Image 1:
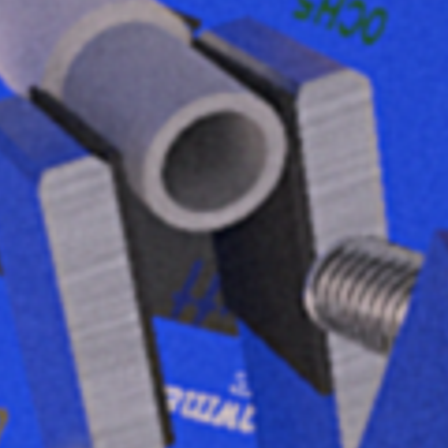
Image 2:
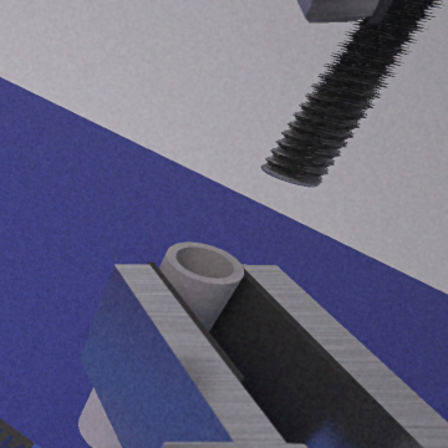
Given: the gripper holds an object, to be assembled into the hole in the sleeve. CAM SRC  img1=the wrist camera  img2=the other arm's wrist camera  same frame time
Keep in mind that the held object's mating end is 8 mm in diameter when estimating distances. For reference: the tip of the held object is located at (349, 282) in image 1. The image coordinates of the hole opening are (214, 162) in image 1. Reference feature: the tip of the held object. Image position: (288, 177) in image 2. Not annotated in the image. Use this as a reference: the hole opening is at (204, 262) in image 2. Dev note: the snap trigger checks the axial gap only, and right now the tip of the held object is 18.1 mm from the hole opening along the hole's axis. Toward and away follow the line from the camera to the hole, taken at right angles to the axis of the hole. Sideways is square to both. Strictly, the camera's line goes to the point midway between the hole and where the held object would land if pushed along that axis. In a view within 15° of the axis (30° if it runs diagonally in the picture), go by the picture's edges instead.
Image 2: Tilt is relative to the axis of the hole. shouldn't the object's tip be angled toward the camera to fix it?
no
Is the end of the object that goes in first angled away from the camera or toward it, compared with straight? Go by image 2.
toward
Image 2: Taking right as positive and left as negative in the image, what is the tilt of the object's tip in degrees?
-3°
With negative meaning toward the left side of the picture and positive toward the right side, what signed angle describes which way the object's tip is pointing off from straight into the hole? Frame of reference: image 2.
-3°
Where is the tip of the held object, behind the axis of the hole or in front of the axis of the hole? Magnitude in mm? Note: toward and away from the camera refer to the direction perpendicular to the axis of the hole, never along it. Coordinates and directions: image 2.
1.5 mm in front
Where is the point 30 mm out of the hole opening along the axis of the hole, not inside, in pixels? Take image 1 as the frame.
(393, 318)
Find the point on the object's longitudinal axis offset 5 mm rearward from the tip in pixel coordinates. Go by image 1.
(390, 300)
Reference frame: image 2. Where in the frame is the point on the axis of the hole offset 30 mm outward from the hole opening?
(302, 82)
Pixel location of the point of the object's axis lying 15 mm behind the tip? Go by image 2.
(361, 66)
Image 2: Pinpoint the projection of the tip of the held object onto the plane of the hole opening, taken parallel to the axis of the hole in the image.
(229, 276)
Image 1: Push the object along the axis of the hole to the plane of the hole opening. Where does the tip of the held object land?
(247, 193)
